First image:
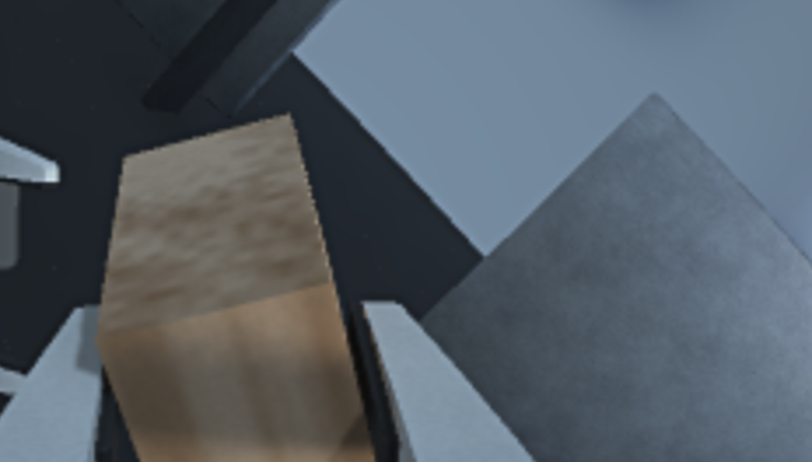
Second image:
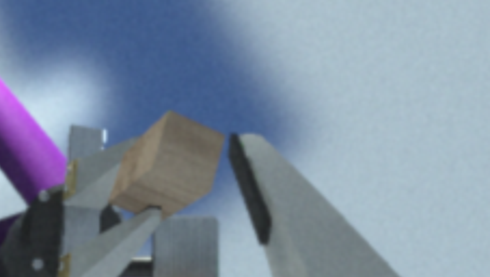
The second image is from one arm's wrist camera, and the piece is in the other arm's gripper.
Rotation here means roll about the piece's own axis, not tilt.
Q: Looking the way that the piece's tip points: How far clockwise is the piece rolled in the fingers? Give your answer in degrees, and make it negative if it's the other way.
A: -15

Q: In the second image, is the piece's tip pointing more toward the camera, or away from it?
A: Toward

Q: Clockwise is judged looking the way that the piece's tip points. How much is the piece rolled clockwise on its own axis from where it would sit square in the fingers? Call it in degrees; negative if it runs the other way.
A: -15
